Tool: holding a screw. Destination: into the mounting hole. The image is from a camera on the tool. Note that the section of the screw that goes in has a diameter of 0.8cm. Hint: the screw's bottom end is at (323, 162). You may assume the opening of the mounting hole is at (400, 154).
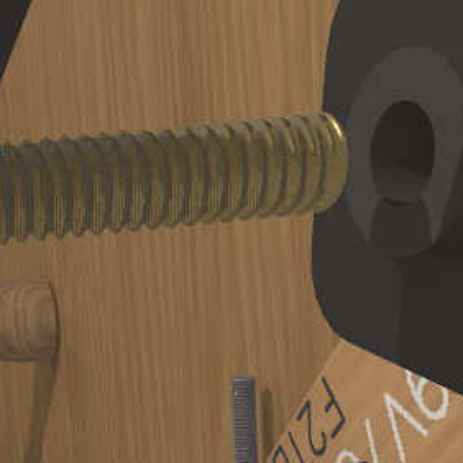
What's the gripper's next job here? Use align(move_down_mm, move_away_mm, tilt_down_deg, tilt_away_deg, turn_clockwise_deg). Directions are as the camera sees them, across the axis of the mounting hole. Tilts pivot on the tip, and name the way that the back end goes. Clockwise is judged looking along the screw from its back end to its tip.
align(0.0, 0.0, 0, 0, 0)

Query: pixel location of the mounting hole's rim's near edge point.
(435, 150)

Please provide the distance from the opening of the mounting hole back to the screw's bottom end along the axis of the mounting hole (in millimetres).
6.4 mm

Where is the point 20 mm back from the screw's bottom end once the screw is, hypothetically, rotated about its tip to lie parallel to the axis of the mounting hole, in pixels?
(76, 186)

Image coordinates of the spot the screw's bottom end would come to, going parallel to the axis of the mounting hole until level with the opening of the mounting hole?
(400, 154)
